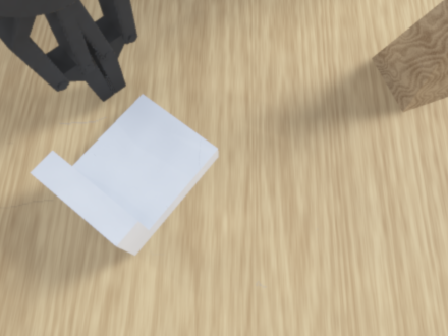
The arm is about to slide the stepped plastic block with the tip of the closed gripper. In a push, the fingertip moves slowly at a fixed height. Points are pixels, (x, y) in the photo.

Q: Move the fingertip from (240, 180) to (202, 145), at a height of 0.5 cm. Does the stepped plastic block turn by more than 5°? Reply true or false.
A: true
